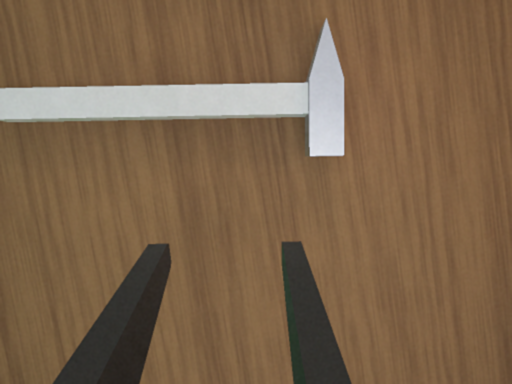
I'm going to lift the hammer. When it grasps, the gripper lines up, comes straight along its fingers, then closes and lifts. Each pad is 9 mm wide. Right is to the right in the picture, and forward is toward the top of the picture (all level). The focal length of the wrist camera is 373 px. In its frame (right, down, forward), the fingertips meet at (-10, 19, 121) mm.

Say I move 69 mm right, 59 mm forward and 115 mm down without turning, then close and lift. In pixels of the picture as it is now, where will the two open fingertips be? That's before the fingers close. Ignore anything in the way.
(322, 113) and (380, 112)

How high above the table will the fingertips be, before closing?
18 mm

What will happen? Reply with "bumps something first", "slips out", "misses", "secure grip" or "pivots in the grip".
bumps something first
